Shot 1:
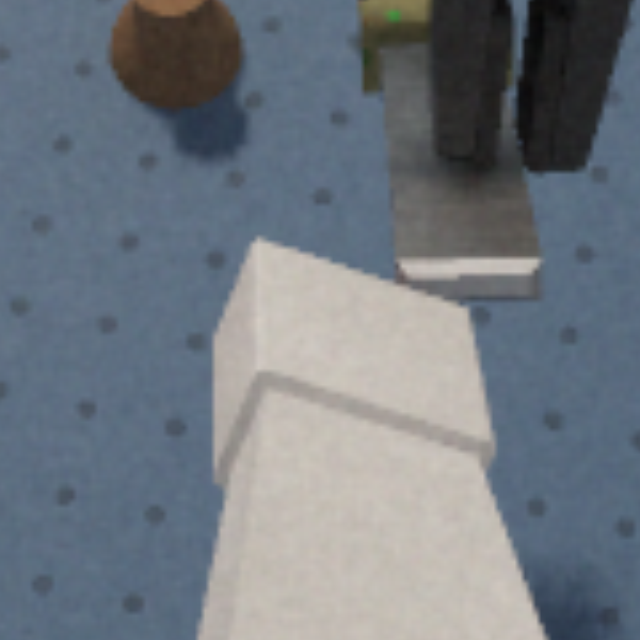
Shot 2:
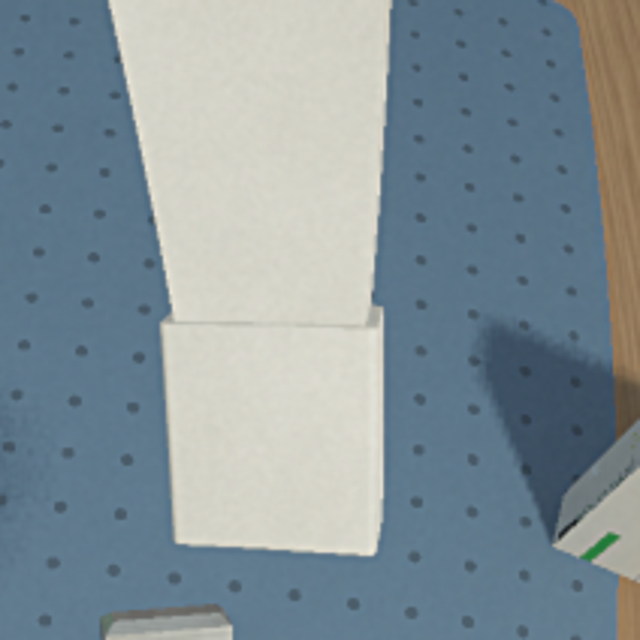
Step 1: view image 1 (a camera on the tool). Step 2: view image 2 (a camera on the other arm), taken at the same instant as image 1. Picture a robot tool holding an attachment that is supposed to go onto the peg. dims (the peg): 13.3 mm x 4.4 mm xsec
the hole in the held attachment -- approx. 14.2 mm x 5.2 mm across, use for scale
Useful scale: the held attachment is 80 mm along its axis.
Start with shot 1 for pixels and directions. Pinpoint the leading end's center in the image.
[341, 325]
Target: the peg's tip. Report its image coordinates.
[470, 286]
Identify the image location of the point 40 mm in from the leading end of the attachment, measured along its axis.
[365, 595]
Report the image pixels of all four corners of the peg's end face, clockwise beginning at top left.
[408, 276], [531, 273], [531, 295], [409, 298]
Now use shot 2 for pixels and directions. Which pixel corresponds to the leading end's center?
[280, 529]
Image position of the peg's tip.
[165, 612]
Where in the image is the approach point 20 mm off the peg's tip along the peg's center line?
[163, 429]
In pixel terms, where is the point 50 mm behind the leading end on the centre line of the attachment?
[256, 26]
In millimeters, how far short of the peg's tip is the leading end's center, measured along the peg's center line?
8.9 mm
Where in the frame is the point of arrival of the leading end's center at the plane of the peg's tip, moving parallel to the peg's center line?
[277, 608]
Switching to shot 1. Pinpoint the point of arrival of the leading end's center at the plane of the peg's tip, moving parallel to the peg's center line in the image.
[340, 280]
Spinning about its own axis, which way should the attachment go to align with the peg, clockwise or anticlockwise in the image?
It should go anticlockwise.
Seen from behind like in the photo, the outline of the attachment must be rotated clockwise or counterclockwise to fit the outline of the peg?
counterclockwise
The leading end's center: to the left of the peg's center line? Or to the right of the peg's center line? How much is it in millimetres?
left, 11.7 mm
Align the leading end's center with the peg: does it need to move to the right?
yes
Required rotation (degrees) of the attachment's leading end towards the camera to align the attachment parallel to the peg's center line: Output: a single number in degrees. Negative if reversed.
-1.5
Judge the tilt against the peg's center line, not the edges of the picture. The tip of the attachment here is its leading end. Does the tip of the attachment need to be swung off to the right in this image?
Yes.
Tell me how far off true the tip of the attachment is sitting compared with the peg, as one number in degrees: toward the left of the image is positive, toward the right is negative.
2.0°
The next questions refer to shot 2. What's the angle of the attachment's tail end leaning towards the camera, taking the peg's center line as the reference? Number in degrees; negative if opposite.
-0.9
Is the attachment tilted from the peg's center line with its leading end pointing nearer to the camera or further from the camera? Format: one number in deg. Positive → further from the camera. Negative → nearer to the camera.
-0.9
